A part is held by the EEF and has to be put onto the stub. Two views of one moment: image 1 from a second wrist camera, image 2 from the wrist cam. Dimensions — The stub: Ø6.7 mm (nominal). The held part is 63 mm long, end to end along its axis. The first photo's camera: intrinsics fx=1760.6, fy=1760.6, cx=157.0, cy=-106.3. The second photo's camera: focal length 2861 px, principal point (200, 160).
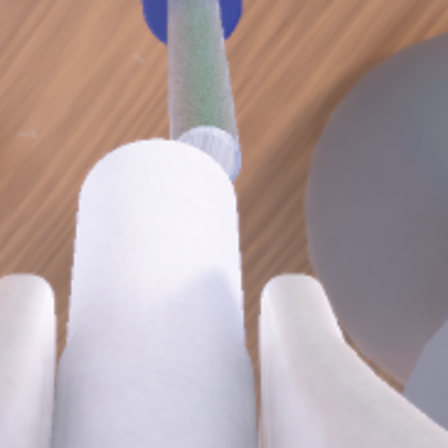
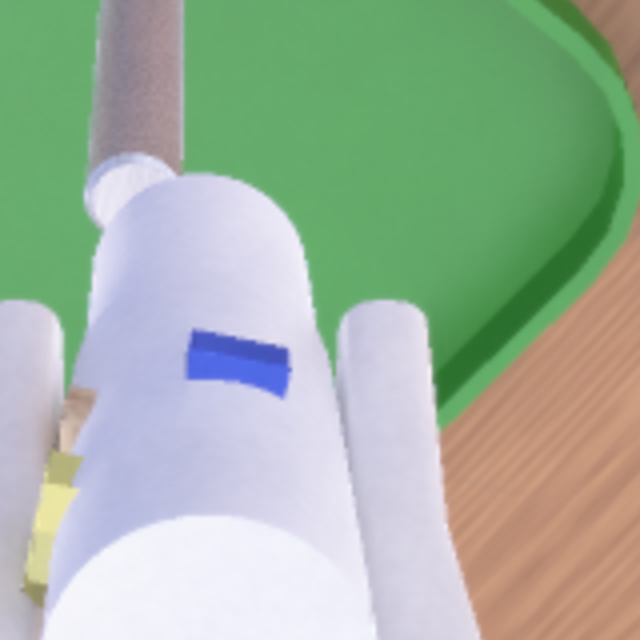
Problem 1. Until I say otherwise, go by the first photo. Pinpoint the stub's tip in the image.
(205, 162)
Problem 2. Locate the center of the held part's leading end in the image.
(157, 206)
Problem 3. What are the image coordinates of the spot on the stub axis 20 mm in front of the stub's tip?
(212, 239)
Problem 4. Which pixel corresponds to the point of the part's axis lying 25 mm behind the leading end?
(155, 389)
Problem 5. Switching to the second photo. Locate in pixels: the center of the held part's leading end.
(199, 276)
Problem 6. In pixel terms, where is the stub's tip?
(133, 201)
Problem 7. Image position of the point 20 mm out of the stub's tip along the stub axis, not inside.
(126, 348)
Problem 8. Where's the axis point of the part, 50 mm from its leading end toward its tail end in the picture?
(206, 564)
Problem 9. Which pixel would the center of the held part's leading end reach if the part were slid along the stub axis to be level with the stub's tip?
(199, 197)
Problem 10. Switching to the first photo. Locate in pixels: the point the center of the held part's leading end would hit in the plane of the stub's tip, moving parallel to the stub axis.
(157, 165)
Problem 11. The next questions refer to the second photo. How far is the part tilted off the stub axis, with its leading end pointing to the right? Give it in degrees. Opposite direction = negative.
0
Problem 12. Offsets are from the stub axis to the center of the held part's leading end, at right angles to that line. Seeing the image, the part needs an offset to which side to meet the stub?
The left
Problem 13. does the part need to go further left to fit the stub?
yes
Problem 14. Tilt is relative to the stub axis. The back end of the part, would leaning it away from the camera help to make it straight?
Yes
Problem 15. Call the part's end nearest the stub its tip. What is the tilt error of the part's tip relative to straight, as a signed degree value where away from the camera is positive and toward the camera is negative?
+13°
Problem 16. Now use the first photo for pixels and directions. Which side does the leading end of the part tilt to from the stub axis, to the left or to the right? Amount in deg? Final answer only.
right, 1 deg
